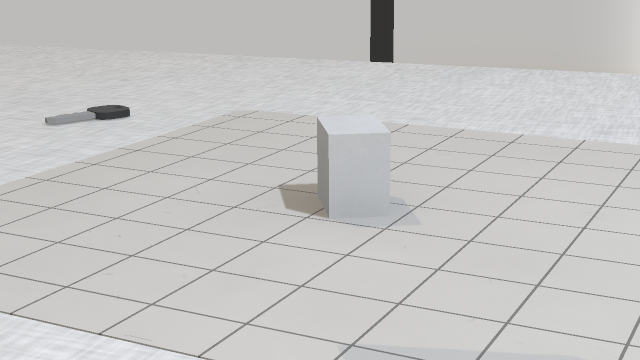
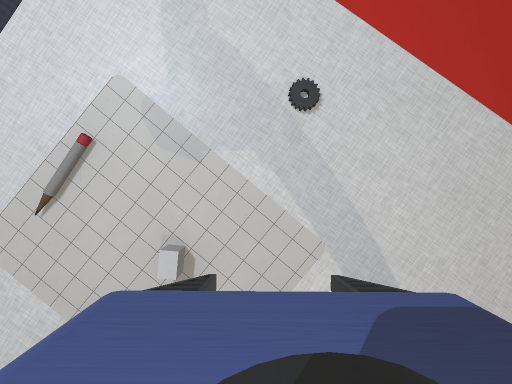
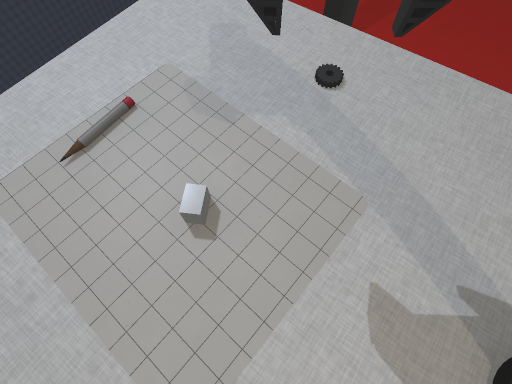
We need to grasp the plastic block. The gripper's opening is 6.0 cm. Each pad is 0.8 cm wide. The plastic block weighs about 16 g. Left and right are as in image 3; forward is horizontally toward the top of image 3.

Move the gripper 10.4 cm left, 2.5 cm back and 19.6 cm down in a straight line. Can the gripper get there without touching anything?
No
